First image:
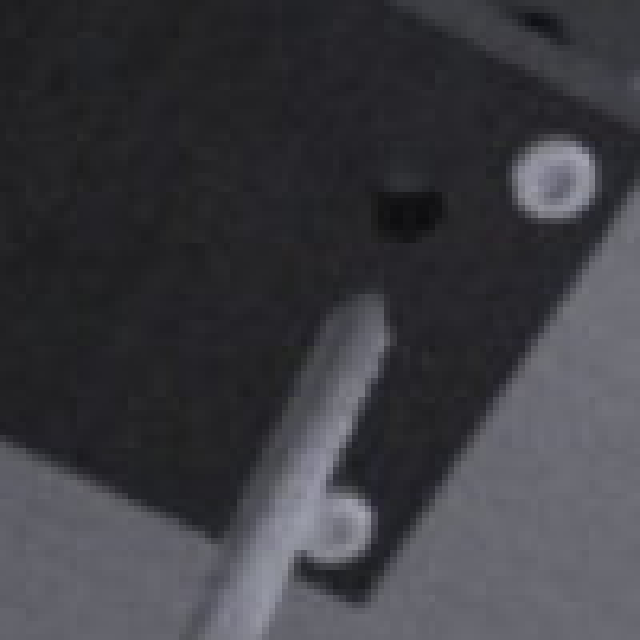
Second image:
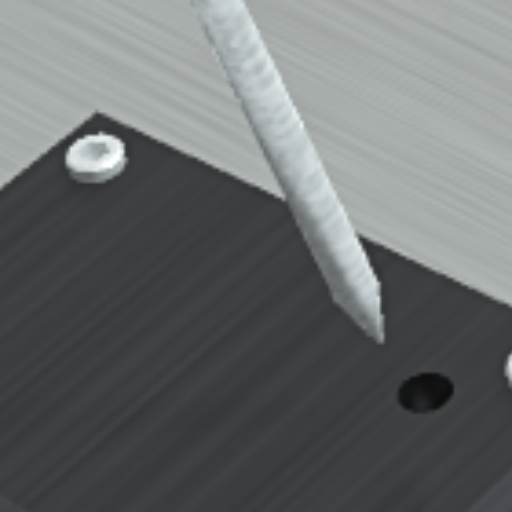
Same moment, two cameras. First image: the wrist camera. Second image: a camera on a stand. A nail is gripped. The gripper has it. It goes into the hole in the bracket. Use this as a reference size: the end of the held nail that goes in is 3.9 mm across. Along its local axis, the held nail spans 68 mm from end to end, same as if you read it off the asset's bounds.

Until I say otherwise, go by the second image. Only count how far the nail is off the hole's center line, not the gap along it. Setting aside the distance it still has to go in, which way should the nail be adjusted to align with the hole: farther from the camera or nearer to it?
Farther

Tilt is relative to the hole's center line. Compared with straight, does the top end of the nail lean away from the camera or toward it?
away

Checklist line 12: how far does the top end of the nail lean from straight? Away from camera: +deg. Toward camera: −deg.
4.5°

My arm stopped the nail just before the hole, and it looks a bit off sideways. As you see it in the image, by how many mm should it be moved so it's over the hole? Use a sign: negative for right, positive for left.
-2.8 mm

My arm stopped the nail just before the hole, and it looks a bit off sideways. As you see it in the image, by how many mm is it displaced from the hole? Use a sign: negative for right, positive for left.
+2.8 mm

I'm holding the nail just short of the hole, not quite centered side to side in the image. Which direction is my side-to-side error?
Leftward.

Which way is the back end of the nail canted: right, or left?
It's canted left.
